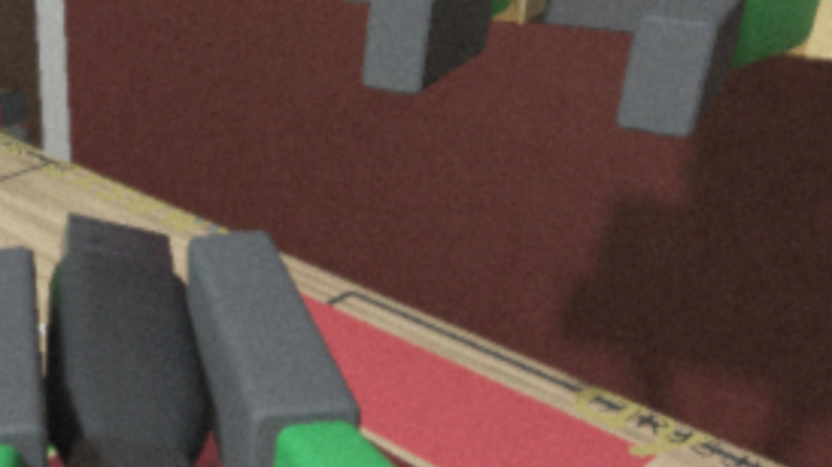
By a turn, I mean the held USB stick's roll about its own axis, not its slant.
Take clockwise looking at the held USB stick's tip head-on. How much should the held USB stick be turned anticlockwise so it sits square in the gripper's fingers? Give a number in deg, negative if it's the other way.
-16
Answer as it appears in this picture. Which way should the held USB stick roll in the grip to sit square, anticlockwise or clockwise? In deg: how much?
16° anticlockwise
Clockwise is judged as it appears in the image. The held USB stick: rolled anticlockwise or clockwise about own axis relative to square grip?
clockwise
